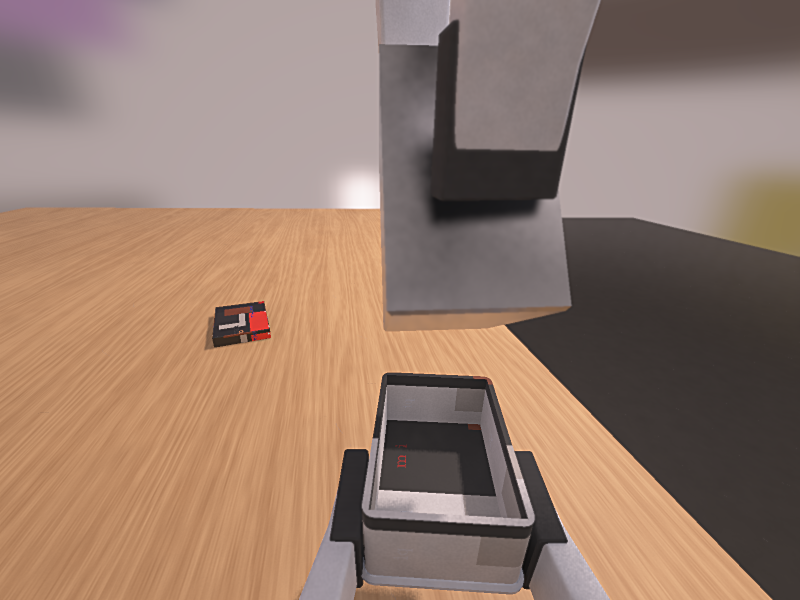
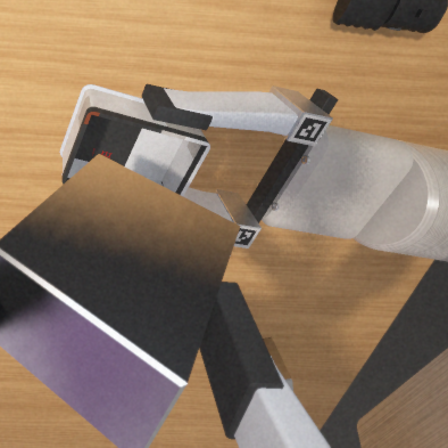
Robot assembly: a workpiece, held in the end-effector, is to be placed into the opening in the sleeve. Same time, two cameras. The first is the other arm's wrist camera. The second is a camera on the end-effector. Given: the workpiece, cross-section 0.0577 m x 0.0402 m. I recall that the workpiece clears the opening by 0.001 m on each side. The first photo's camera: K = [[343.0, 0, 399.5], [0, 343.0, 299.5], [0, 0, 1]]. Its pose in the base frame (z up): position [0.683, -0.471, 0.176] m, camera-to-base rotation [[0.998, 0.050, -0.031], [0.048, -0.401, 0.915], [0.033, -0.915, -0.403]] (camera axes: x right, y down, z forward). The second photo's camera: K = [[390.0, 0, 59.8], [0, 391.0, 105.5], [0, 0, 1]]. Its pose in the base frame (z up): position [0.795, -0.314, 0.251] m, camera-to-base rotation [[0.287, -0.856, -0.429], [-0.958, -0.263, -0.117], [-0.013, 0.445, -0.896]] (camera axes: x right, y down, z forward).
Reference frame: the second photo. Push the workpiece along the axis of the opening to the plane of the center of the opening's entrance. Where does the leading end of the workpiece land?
[134, 164]
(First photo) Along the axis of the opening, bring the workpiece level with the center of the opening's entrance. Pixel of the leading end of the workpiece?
[442, 429]
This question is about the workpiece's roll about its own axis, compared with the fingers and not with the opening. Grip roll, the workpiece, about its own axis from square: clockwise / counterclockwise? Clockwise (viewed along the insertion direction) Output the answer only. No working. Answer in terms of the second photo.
clockwise
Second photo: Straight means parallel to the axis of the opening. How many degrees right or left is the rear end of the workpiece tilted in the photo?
29° left.
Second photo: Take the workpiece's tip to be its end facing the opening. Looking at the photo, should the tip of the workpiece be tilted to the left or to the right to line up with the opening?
To the left.
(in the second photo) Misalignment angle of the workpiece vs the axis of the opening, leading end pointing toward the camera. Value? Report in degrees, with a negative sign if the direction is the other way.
-15
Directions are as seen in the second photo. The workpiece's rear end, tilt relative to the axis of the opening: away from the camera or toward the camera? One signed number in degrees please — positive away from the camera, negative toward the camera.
-15
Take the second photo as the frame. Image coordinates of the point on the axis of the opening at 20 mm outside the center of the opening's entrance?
[141, 191]
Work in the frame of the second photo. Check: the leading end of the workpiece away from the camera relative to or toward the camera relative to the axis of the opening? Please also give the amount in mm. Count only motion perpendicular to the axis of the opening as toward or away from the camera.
toward, 1 mm
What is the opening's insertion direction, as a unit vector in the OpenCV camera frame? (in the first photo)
[-0.02, 0.91, 0.41]
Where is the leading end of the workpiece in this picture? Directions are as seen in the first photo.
[452, 323]
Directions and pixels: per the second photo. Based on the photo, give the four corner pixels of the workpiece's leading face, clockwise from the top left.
[101, 155], [237, 225], [200, 294], [82, 222]
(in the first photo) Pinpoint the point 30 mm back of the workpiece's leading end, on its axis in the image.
[446, 227]
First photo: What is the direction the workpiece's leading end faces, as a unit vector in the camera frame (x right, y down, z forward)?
[0.03, 0.99, -0.15]
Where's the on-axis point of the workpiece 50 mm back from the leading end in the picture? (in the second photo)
[90, 312]
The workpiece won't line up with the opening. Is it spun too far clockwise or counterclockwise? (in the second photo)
It's spun 6° too far counterclockwise.
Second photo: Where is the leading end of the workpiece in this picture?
[150, 223]
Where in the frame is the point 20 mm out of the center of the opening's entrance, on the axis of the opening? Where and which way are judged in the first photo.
[445, 382]
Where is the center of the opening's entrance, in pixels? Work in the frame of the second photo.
[134, 165]
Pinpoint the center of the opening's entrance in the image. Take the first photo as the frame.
[440, 429]
